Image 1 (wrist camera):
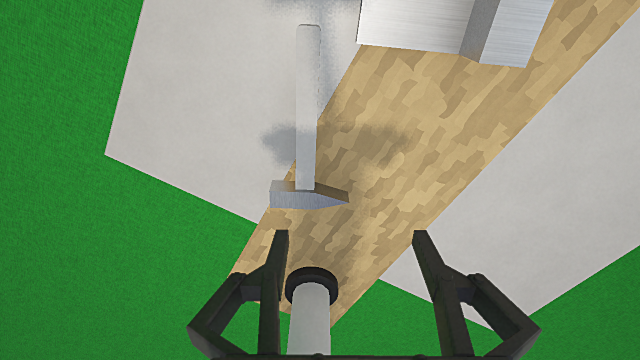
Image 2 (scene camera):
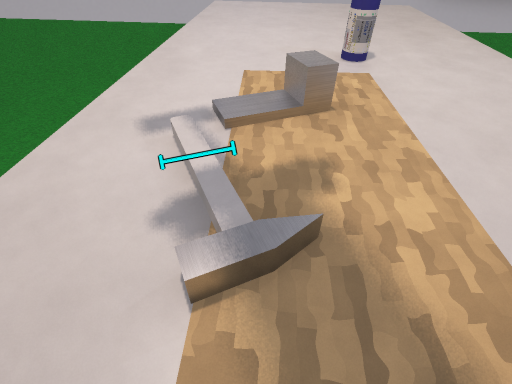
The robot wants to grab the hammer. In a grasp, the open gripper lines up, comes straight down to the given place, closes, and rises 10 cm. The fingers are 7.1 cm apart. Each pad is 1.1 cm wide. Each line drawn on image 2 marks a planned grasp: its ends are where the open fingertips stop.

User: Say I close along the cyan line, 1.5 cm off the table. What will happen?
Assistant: It swings in the fingers, since they grip too far from its center of mass.
